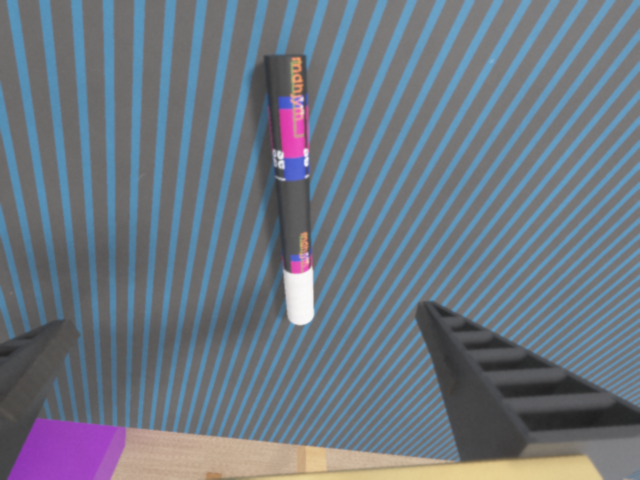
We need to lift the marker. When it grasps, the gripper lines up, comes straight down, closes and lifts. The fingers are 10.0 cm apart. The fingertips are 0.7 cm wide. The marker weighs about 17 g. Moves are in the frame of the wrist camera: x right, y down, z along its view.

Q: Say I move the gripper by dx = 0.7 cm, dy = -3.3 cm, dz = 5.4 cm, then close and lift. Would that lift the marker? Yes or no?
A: No

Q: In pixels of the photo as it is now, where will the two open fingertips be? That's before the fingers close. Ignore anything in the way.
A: (183, 224) and (394, 215)

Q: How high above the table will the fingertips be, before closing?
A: 1.6 cm

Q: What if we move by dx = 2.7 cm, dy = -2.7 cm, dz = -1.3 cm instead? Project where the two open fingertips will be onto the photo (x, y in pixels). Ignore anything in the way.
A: (143, 231) and (537, 215)

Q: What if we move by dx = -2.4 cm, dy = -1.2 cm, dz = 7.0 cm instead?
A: (138, 264) and (329, 255)

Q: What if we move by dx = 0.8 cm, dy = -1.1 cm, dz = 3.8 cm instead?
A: (169, 273) and (407, 262)

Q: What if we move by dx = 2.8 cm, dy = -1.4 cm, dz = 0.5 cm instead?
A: (182, 275) and (499, 260)

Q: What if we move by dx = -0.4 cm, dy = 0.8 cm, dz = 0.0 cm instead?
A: (61, 353) and (401, 335)

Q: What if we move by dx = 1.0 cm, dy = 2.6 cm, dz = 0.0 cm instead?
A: (112, 416) and (450, 396)
